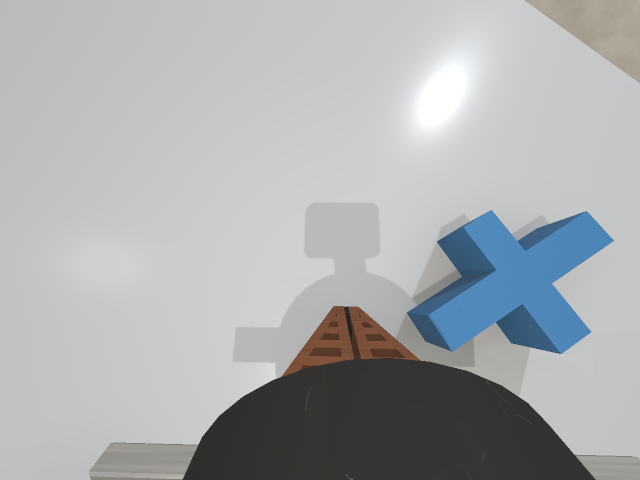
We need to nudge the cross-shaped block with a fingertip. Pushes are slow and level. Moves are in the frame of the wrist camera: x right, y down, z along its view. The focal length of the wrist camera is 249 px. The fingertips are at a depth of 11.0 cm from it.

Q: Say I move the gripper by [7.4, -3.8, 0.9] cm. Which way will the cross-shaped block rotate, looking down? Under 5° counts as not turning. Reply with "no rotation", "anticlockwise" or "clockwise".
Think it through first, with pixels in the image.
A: The push goes from [345, 312] to [498, 227].
In the image, it goes mostly right.
The center of mass is at [501, 279].
The push's line passes above the center of mass.
Pushing right, above the center of mass, turns it clockwise.
Answer: clockwise

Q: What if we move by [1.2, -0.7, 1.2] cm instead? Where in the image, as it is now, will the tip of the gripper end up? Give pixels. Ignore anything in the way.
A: [367, 291]
